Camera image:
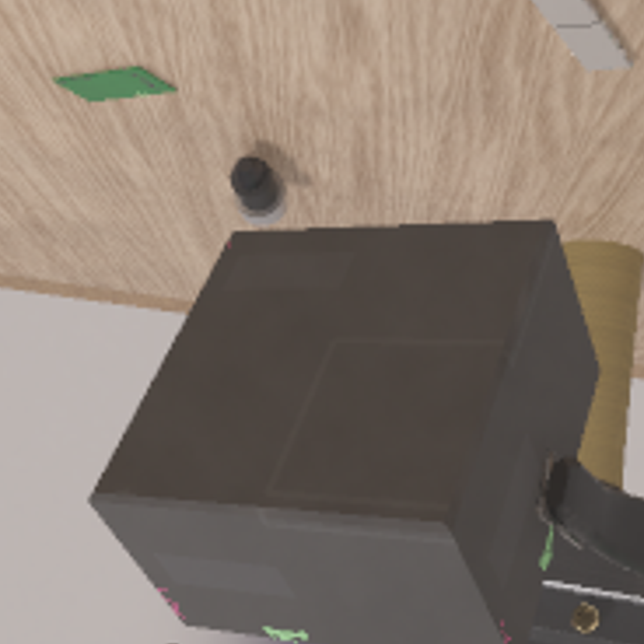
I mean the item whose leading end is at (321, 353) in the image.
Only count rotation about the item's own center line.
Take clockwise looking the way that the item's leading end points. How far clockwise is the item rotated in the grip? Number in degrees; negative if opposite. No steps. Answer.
+2
